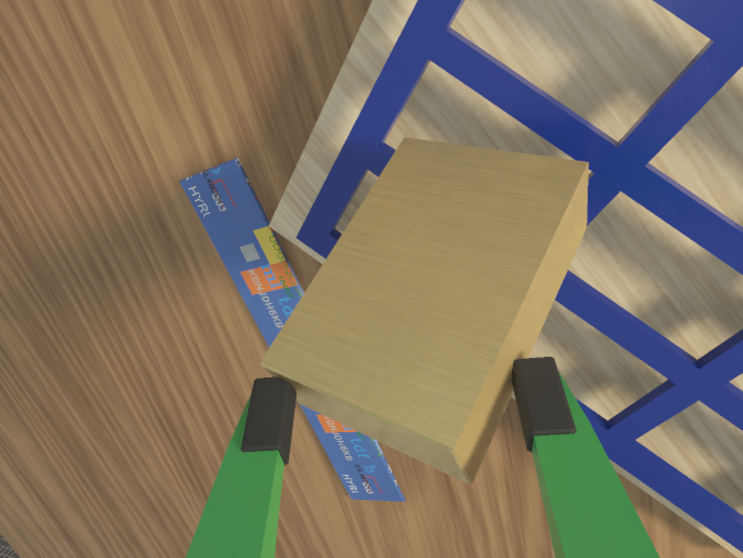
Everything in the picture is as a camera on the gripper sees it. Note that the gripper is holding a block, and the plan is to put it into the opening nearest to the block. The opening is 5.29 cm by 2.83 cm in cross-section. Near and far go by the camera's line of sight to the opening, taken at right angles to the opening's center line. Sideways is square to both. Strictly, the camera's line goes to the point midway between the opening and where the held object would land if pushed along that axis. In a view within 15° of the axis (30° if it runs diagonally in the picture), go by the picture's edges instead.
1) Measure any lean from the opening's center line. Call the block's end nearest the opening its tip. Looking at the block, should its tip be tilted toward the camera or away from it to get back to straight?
away
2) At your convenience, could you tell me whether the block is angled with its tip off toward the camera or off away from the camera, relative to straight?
Toward
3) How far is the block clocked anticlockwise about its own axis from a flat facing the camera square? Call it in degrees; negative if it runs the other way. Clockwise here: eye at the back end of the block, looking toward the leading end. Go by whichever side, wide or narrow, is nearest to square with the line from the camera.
+25.5
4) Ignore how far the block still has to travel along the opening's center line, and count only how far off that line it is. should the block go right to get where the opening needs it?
no
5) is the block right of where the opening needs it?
yes
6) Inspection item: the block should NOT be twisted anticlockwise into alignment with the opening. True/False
True
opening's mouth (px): (479, 159)
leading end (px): (494, 180)
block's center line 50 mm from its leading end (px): (409, 336)
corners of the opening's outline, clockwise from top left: (428, 59), (594, 173), (525, 248), (378, 146)
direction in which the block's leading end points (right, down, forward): [0.49, -0.80, 0.34]
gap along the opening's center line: 10.2 mm
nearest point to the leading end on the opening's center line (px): (471, 171)
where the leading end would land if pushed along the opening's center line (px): (501, 167)
